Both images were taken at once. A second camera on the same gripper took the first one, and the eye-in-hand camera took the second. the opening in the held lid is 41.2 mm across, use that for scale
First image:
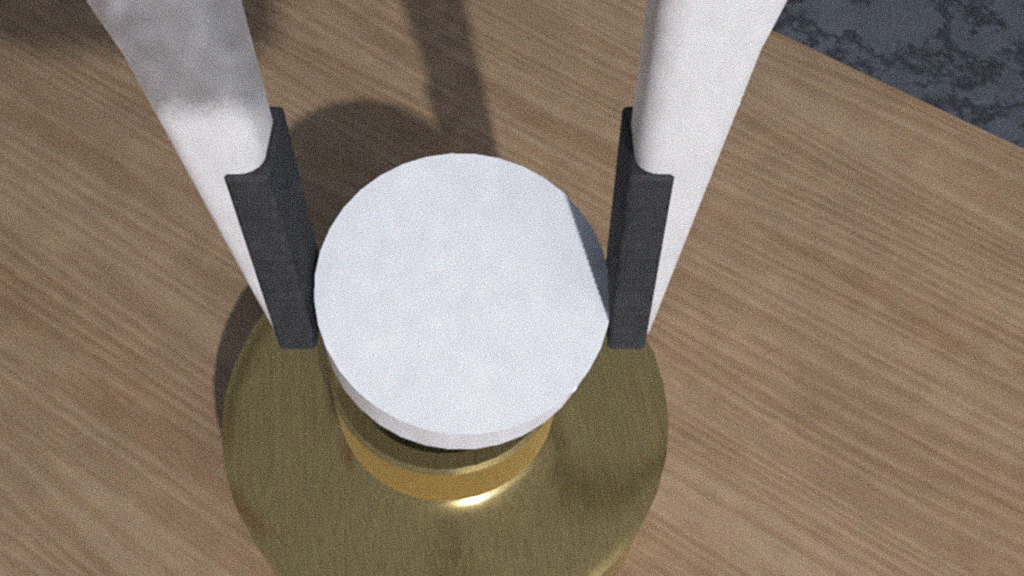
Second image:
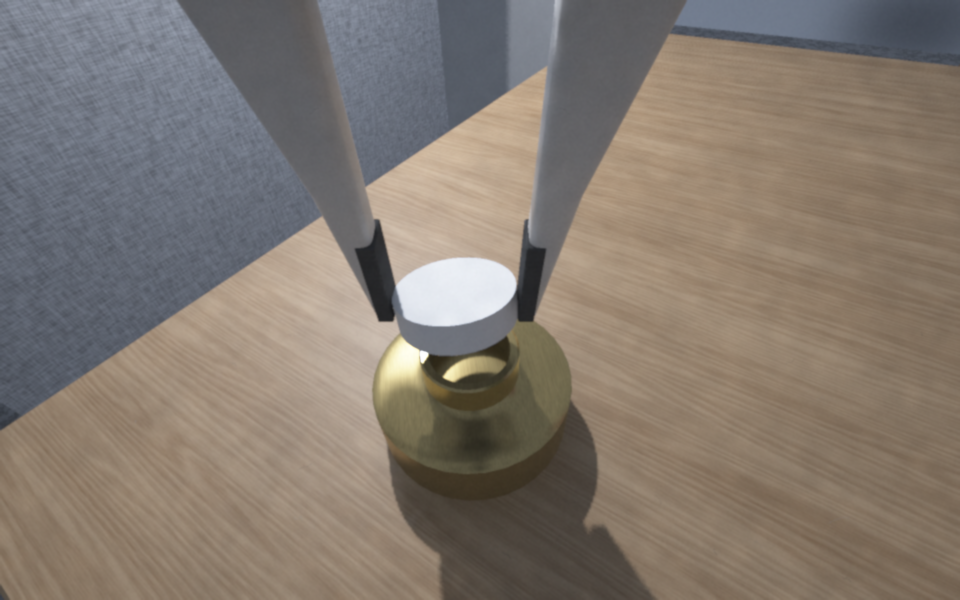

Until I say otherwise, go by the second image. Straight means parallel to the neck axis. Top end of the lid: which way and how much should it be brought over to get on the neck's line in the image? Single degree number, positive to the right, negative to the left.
2°

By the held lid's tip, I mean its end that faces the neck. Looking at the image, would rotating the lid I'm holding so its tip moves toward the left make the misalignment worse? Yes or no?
No

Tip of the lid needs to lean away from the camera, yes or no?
Yes

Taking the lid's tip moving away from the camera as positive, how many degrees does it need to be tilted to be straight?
12°

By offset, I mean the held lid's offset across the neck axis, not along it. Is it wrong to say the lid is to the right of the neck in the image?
Yes
